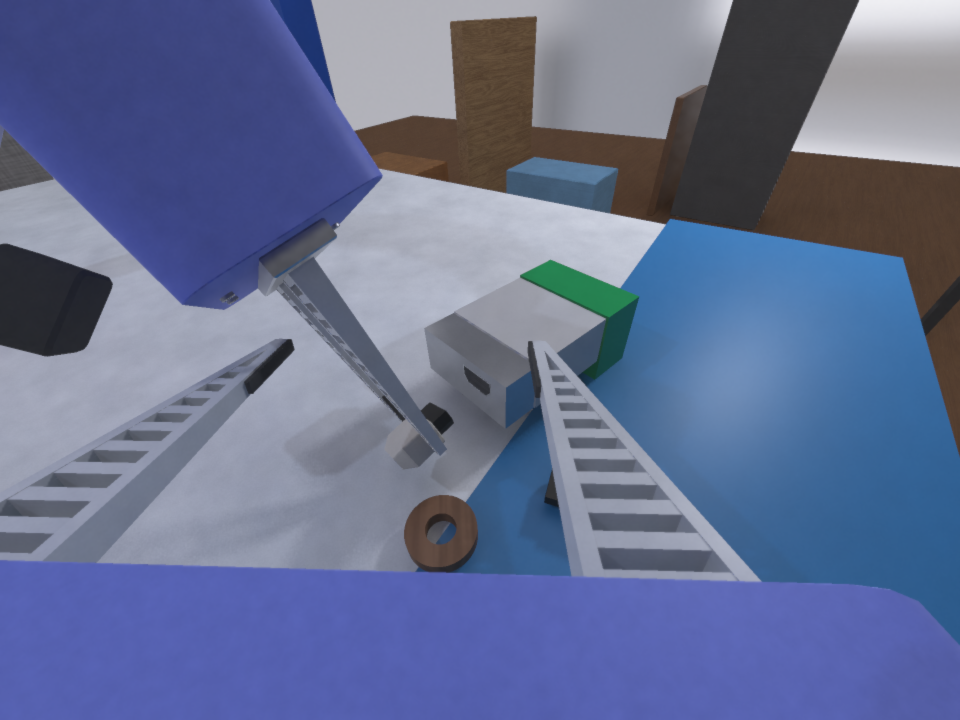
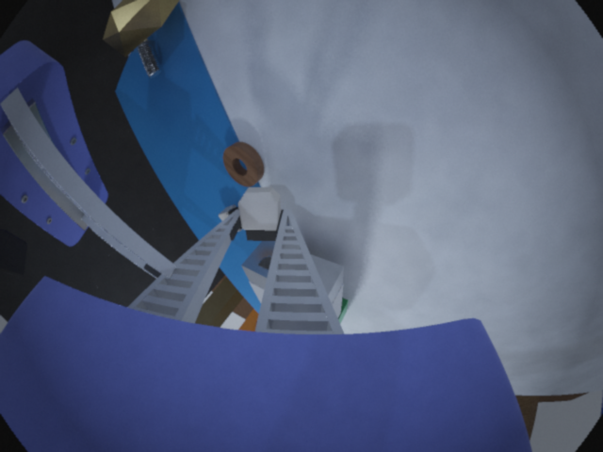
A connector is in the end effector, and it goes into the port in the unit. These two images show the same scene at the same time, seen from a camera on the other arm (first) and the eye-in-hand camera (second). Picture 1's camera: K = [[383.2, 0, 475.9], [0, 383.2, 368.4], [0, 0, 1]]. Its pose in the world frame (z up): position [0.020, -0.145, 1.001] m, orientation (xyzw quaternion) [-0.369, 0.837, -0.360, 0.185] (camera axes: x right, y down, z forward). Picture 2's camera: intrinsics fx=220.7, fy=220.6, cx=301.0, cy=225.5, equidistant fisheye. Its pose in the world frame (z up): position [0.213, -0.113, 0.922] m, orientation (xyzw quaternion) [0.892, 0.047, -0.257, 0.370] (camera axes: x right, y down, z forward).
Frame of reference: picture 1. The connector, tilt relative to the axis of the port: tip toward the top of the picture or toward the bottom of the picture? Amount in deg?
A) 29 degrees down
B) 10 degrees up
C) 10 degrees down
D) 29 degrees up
B
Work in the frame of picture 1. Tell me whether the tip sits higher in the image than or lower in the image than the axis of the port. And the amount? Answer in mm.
lower, 3.9 mm
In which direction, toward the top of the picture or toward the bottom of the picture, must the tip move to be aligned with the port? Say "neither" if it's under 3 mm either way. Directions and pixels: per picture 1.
up
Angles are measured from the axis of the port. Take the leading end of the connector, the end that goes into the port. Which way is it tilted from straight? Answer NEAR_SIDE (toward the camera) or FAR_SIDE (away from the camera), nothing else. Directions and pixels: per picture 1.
NEAR_SIDE
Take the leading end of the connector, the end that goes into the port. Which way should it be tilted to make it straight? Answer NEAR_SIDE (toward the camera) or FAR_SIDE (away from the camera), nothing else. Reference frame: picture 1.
FAR_SIDE
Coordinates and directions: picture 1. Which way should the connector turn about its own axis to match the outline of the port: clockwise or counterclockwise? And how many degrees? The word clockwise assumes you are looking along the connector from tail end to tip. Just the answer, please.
clockwise, 29 degrees
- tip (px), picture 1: (442, 412)
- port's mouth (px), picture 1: (476, 381)
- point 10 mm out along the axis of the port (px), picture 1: (462, 390)
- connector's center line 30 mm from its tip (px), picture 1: (398, 454)
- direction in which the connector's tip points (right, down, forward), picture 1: [0.70, -0.65, 0.31]
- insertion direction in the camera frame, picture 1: [0.75, -0.47, 0.47]
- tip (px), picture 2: (263, 237)
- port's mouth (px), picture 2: (273, 264)
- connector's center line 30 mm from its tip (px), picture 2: (259, 194)
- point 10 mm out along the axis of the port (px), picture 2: (270, 256)
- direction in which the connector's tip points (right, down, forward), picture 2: [0.01, 0.86, 0.51]
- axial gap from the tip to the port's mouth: 26.0 mm
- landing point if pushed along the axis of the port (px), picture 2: (271, 261)
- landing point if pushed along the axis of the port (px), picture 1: (480, 387)
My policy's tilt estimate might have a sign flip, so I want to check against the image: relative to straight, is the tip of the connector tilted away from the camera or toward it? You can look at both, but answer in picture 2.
The tip is tilted toward the camera.
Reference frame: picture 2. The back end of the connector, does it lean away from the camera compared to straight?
Yes
